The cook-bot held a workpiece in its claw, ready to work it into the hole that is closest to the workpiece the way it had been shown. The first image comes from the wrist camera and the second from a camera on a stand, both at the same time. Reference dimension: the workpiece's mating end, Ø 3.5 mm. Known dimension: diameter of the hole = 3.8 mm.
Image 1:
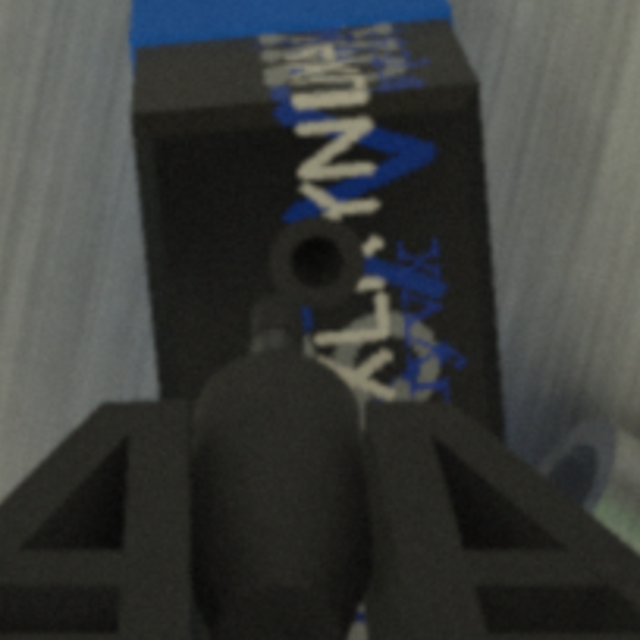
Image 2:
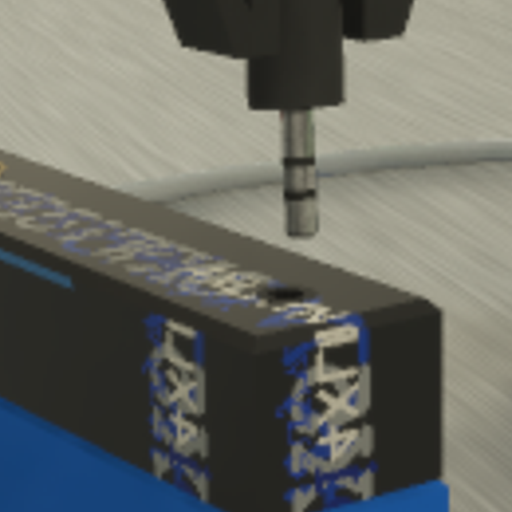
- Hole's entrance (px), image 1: (317, 261)
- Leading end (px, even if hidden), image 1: (277, 313)
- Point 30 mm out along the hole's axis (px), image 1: (350, 447)
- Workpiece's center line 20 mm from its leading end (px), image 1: (277, 480)
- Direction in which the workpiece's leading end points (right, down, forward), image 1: [0.04, -0.29, 0.96]
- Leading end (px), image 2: (302, 237)
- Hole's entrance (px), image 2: (286, 294)
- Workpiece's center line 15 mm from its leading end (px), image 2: (296, 95)
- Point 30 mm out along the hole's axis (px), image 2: (282, 12)
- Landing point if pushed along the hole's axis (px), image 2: (303, 286)
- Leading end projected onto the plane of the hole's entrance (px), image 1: (273, 285)

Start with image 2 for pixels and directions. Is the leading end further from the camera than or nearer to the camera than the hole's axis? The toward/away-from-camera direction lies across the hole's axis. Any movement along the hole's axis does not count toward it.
Further

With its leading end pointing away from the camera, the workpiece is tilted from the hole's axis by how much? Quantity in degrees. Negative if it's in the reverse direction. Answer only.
-7

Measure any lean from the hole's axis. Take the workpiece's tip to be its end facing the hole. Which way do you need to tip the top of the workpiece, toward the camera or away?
toward

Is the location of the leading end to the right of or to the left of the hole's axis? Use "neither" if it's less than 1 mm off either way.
Right

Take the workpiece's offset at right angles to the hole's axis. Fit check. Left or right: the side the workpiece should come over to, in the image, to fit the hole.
Left

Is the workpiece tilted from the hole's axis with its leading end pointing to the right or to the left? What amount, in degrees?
2 degrees right

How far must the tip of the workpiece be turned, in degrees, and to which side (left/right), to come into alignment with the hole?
2 degrees, left
